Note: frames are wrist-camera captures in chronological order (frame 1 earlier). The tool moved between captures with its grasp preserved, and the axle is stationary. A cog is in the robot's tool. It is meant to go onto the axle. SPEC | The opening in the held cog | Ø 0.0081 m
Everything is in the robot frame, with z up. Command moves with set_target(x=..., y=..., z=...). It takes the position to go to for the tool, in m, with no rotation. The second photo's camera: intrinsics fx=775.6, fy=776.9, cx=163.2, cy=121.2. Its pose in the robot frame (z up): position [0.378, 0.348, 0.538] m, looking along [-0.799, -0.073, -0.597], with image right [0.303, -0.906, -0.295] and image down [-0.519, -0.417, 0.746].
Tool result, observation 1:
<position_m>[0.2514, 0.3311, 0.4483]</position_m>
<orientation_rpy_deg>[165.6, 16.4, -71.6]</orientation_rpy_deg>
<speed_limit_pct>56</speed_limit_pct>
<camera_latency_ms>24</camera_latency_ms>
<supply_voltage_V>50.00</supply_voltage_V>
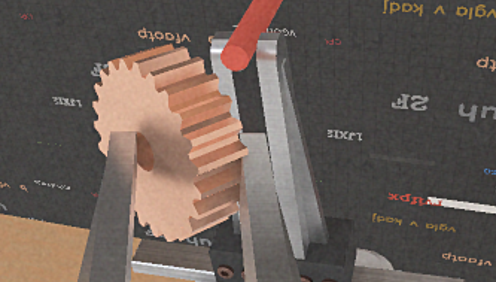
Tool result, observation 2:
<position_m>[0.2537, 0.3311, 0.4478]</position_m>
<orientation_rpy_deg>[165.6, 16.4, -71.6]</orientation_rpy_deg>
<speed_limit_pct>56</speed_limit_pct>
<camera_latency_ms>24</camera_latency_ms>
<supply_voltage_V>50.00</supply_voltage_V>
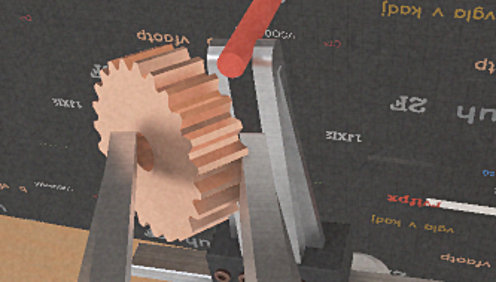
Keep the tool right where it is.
set_target(x=0.2537, y=0.3311, z=0.4478)
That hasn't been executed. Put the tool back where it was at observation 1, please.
set_target(x=0.2514, y=0.3311, z=0.4483)
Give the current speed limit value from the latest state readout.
56%
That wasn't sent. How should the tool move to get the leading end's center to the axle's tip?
set_target(x=0.2406, y=0.3256, z=0.4146)
